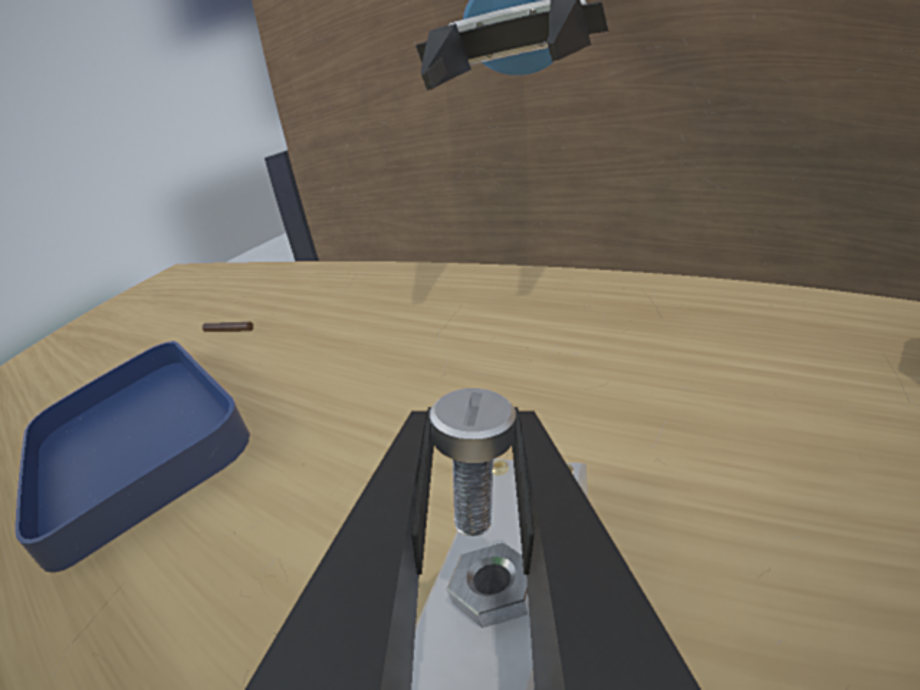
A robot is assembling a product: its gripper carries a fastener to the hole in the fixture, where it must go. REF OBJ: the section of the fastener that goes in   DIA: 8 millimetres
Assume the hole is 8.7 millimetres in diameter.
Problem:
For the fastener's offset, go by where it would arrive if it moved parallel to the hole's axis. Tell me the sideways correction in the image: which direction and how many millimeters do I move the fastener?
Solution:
Right, 0.6 mm
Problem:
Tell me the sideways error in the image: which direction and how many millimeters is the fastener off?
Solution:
Left, 0.6 mm
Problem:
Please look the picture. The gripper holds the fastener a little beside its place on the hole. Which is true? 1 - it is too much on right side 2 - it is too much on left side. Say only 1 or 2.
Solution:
2
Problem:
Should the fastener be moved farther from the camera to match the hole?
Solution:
No
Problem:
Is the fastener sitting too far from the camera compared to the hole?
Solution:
Yes
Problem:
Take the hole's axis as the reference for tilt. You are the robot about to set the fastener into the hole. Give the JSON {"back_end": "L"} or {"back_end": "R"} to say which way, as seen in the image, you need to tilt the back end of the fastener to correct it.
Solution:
{"back_end": "L"}
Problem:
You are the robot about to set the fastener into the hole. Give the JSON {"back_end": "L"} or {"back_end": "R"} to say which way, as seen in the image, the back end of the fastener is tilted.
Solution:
{"back_end": "R"}
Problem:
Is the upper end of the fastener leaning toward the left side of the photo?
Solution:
No
